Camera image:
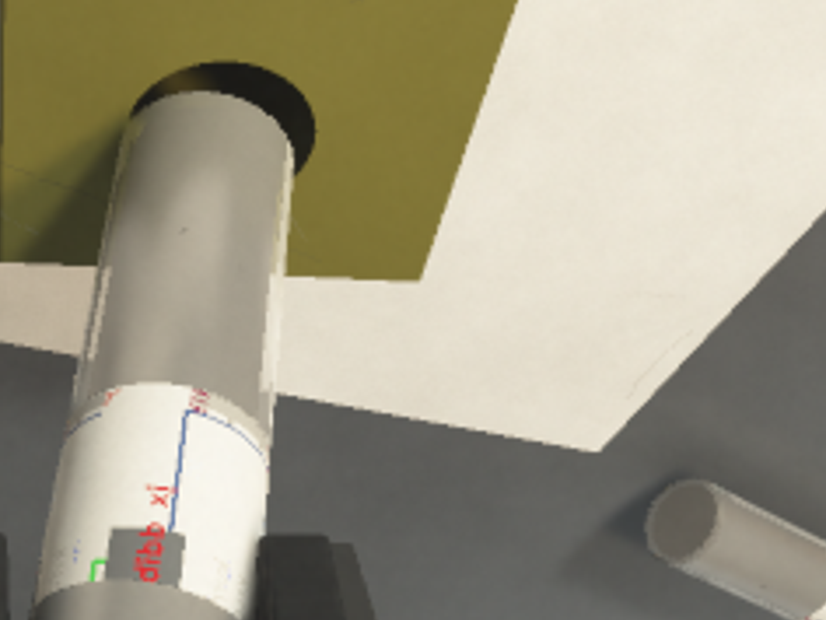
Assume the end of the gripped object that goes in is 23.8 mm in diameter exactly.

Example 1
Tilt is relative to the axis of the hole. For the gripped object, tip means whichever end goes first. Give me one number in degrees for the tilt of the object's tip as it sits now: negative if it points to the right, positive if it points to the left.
-8°

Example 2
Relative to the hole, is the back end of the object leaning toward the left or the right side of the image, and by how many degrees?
Toward the left side, 8 degrees

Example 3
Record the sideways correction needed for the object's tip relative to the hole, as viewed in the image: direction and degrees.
Left, 8°

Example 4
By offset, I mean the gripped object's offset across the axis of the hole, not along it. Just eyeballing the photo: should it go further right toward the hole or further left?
It should go further right.

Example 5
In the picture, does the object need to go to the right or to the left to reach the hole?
It needs to go to the right.
